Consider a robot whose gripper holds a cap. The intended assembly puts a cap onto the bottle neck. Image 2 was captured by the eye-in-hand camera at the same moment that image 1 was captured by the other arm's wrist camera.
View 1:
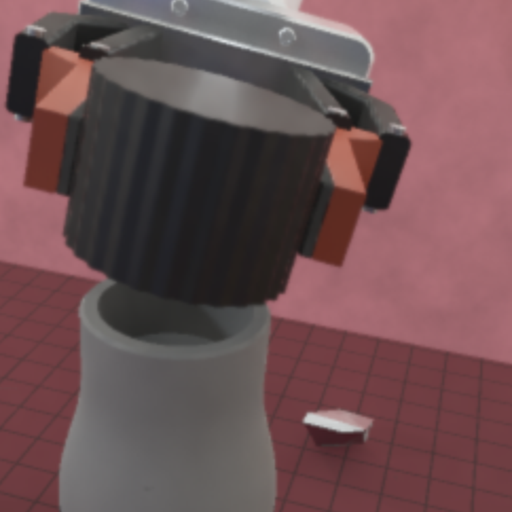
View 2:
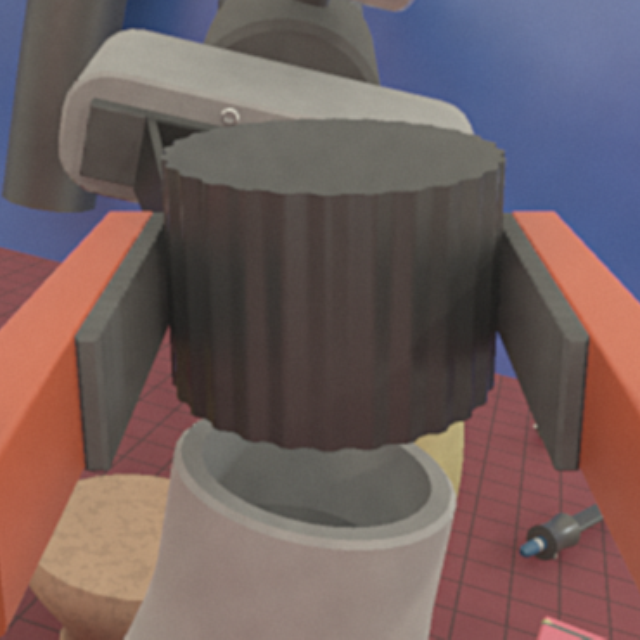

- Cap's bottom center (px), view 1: (177, 255)
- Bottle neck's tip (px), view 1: (176, 306)
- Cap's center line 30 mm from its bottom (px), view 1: (216, 94)
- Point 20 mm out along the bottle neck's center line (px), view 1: (180, 211)
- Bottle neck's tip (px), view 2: (317, 463)
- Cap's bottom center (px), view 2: (333, 368)
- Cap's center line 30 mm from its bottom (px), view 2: (333, 151)
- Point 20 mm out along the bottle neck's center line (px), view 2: (344, 323)
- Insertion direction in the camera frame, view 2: [-0.18, 0.96, 0.19]
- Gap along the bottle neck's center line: 0.0124 m
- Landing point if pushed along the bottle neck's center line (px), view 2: (317, 453)
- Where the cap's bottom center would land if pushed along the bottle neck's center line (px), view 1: (174, 313)
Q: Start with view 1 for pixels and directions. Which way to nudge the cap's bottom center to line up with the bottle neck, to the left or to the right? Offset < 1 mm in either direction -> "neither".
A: neither
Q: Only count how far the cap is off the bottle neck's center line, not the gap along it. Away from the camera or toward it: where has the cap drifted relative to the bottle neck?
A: Toward it
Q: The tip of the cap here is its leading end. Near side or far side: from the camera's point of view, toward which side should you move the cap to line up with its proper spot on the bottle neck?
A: Far side
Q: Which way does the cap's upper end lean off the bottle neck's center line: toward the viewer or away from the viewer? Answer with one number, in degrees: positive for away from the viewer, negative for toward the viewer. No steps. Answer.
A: 4
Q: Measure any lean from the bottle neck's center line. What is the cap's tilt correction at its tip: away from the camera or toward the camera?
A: The tip needs 4° away from the camera.
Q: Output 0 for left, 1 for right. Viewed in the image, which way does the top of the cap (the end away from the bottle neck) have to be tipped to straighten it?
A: 0
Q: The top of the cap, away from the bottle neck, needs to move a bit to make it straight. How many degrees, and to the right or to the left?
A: 11° to the left
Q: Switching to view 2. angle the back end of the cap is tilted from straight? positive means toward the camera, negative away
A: +5°
